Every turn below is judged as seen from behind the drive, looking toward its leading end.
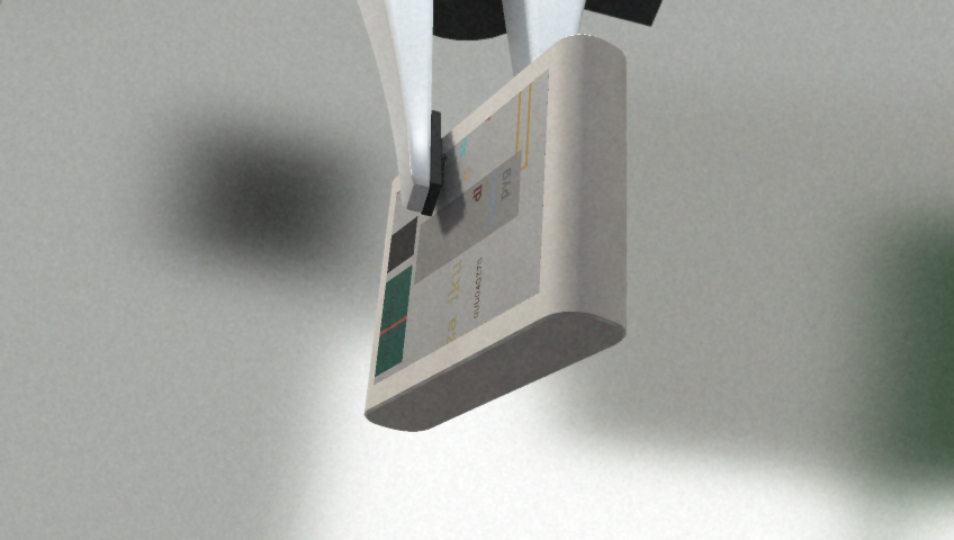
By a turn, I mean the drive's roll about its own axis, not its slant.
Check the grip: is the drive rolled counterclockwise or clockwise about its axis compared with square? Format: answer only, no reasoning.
Counterclockwise

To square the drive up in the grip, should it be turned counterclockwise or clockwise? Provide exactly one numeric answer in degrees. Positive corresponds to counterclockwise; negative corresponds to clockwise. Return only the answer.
-18.1
